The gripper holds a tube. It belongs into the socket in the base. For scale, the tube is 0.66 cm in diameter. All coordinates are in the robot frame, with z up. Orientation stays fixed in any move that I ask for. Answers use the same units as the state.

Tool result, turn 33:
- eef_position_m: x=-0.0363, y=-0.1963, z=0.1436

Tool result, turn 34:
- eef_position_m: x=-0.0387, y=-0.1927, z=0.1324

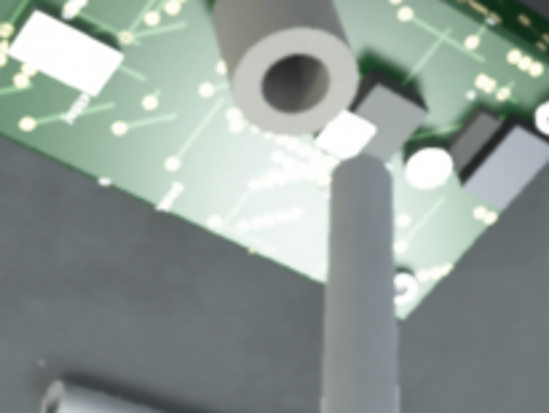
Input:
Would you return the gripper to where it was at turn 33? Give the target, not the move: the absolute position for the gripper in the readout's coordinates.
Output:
x=-0.0363, y=-0.1963, z=0.1436
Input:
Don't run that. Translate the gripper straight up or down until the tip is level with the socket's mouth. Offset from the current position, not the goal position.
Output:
x=0.0000, y=0.0000, z=-0.0185
